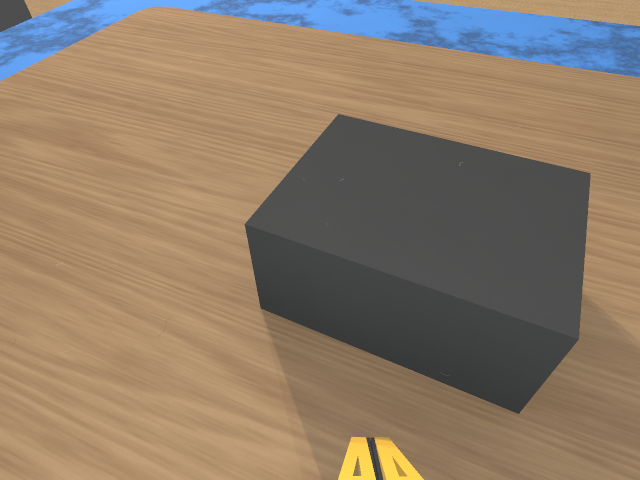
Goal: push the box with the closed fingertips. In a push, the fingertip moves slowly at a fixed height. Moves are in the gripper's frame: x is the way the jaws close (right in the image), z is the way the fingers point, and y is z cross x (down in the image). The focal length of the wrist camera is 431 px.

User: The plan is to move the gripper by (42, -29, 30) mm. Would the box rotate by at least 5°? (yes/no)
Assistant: yes

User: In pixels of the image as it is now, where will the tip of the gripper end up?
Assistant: (503, 307)

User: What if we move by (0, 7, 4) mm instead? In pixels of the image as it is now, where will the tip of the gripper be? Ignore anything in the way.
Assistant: (368, 478)

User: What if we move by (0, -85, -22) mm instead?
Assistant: (385, 46)
